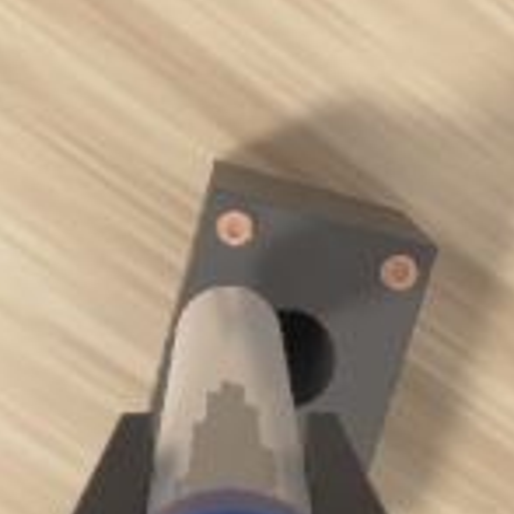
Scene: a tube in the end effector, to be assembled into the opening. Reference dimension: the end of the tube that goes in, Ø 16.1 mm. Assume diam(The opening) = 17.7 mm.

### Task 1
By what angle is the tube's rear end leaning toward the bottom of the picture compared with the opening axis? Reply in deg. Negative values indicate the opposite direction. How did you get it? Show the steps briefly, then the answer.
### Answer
Tip at (228, 335)
50 mm back along its center line: (228, 426)
If it were straight, that would be at (228, 426)
The difference has a component of 0.0 px toward the top of the picture
At about 8.01 px/mm, that's 0.0 / 8.01 = 0.0 mm
Its rear end leans asin(0.0 / 50) = 0° that way
Final answer: 0
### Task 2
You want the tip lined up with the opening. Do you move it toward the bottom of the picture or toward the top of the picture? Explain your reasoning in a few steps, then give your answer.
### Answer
Tip at (228, 335), opening at (284, 359)
Gap along the axis ≈ 19.8 mm
Pushed straight in, it lands at (228, 310)
Its miss has a component of 49.2 px toward the top of the picture
Scale that way ≈ 5.74 px/mm
Offset = 49.2 / 5.74 = 8.6 mm
Final answer: Down
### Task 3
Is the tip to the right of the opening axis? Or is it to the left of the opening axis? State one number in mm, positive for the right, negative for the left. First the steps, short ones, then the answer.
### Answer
Tip at (228, 335), opening at (284, 359)
Gap along the axis ≈ 19.8 mm
Pushed straight in, it lands at (228, 310)
Its miss has a component of 56.3 px to the left
Scale that way ≈ 5.88 px/mm
Offset = 56.3 / 5.88 = 9.6 mm
Final answer: -9.6
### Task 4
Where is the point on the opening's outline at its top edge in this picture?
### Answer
(285, 308)
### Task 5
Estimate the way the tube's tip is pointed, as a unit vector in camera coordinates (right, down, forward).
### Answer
[0.01, -0.24, 0.97]
